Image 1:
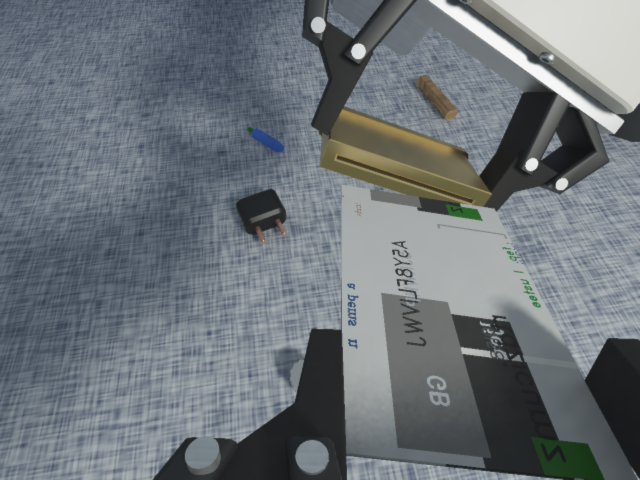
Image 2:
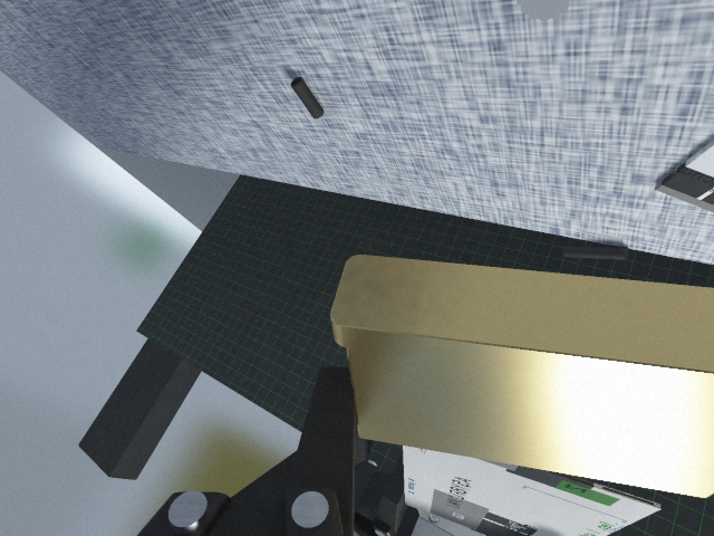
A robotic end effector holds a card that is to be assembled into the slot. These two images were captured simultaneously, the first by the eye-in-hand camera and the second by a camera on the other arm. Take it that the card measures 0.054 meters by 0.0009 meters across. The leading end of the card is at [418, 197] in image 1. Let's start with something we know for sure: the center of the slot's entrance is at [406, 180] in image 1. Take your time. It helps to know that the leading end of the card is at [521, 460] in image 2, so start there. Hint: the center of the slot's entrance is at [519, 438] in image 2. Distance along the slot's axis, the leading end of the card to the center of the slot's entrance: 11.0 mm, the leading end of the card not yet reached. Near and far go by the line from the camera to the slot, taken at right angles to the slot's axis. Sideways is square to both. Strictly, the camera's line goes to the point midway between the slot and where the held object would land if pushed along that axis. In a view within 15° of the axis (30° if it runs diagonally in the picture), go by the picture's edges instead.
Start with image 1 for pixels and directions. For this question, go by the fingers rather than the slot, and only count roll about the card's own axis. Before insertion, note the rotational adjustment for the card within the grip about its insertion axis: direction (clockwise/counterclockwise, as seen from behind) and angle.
Counterclockwise, 8°

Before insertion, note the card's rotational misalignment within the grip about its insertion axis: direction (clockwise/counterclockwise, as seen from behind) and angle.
Clockwise, 8°

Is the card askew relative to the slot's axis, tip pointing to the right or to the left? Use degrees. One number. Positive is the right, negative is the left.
2

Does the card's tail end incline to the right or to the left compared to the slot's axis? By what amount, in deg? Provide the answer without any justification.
Left, 2°

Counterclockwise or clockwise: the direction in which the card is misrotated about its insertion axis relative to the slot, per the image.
counterclockwise

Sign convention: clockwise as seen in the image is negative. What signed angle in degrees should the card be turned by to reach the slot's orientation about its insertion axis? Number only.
-9

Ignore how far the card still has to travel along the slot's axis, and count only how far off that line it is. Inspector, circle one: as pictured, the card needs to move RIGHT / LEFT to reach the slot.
Left

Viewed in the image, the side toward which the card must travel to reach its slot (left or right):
Left

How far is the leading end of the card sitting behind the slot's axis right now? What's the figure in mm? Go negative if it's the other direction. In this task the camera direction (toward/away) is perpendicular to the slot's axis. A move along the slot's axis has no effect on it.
2

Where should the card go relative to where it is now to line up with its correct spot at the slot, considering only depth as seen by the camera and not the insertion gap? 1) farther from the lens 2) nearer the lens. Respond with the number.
2

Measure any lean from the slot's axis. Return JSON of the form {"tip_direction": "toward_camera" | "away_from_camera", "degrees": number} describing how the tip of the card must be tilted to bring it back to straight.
{"tip_direction": "away_from_camera", "degrees": 4}

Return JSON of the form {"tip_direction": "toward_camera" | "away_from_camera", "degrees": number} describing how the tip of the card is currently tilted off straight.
{"tip_direction": "toward_camera", "degrees": 4}
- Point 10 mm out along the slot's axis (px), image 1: [411, 193]
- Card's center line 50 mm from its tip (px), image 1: [449, 310]
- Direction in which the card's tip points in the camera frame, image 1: [0.04, -0.64, 0.77]
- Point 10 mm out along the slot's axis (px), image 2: [509, 457]
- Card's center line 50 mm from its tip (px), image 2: [489, 509]
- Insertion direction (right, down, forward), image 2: [-0.06, -0.70, -0.72]
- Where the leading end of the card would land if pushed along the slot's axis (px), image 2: [532, 440]
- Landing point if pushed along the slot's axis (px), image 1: [413, 183]
